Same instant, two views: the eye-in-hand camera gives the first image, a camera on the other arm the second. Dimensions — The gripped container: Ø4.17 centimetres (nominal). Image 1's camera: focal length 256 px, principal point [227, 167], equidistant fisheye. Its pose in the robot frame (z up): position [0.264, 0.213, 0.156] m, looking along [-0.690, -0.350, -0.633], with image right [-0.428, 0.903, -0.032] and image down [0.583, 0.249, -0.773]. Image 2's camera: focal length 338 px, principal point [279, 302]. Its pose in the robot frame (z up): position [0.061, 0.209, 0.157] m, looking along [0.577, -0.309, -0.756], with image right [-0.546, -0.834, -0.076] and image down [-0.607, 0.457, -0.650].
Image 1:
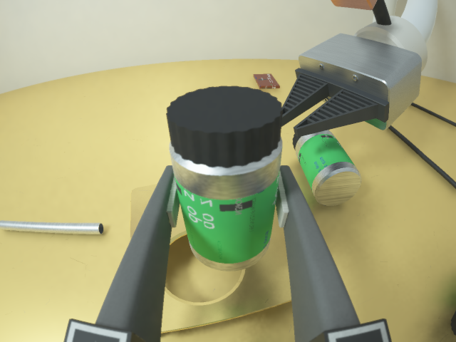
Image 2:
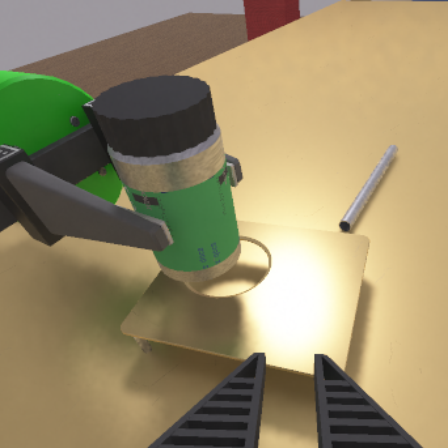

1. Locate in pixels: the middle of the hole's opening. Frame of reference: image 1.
[200, 263]
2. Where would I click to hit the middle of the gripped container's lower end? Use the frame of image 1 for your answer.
[229, 238]
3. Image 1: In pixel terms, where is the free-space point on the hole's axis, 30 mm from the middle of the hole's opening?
[193, 233]
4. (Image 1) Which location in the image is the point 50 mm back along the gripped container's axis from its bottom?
[226, 160]
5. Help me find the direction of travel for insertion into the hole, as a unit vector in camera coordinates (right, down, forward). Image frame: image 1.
[0.03, 0.77, 0.63]
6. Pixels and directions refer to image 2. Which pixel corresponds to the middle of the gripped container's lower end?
[200, 255]
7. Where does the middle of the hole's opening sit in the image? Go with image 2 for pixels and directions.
[226, 264]
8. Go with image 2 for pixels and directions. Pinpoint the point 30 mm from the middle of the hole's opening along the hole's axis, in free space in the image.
[215, 221]
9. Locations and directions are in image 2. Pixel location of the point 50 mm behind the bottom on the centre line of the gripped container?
[172, 160]
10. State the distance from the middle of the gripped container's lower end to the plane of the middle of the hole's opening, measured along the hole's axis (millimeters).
22.1 mm
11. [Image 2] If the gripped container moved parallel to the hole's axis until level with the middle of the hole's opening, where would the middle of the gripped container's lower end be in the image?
[210, 285]
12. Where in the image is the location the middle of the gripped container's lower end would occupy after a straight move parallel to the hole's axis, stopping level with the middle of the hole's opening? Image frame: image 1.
[230, 259]
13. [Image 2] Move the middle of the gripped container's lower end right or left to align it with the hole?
Right
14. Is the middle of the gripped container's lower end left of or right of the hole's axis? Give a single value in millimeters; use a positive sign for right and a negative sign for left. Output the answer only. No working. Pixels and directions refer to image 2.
-12.0
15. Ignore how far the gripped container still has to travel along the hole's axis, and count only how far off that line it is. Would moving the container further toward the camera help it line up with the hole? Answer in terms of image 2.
No
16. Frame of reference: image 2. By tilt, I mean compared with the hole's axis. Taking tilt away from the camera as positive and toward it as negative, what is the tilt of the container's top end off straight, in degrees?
-2°
